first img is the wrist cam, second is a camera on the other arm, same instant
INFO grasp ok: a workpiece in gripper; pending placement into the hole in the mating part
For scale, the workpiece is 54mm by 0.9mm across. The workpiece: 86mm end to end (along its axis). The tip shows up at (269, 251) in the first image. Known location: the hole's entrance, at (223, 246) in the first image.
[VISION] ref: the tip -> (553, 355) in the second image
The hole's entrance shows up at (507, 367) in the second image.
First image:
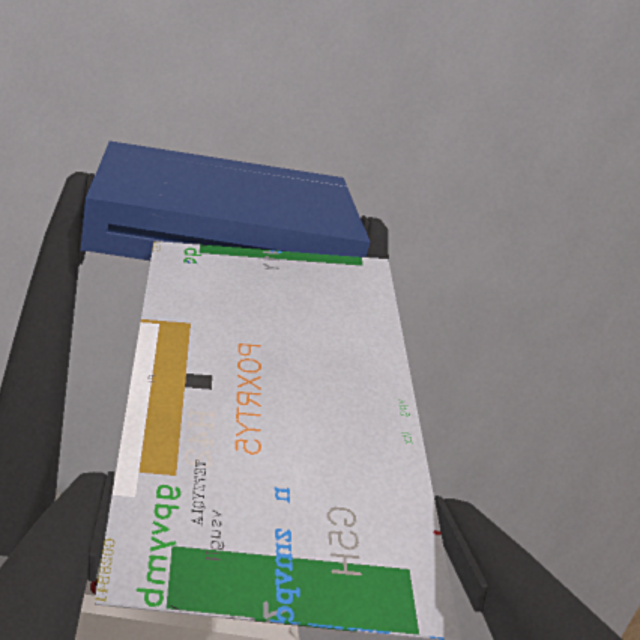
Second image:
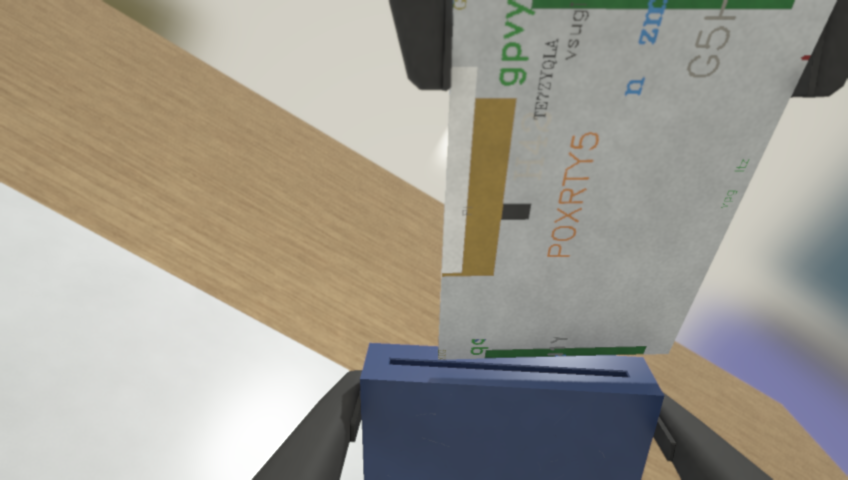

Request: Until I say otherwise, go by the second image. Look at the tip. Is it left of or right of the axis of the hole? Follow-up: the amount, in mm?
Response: Right, 10.0 mm
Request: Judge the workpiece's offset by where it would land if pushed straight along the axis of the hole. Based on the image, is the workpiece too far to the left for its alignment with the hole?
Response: No
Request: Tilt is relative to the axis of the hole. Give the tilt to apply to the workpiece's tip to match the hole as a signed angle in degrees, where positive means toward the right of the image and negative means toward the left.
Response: +3°
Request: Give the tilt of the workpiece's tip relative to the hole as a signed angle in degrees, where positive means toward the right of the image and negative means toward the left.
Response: -3°
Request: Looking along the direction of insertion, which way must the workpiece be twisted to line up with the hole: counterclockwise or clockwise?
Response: clockwise
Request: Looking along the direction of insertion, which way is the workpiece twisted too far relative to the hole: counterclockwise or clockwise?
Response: counterclockwise
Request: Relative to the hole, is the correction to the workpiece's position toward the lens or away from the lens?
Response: Toward the lens
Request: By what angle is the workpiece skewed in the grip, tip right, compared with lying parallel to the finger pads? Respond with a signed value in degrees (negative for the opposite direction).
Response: +1
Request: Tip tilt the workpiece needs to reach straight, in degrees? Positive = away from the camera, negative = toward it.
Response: -14°
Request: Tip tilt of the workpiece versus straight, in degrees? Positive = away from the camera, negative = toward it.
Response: +14°
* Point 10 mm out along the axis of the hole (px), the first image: (223, 265)
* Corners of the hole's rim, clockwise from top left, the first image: (109, 224), (337, 260), (335, 267), (108, 232)
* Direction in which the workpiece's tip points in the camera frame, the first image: [0.09, -0.66, 0.74]
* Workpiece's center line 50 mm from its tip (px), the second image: (603, 167)
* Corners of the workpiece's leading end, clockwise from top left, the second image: (443, 356), (660, 351), (662, 354), (444, 360)
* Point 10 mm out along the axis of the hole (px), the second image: (511, 331)
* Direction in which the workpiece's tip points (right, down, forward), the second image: [-0.01, 0.79, 0.62]
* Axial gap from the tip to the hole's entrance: 2.6 mm
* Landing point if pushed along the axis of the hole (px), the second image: (552, 364)
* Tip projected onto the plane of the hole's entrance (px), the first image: (269, 246)
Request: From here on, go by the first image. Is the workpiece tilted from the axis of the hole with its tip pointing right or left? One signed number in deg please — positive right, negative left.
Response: +3
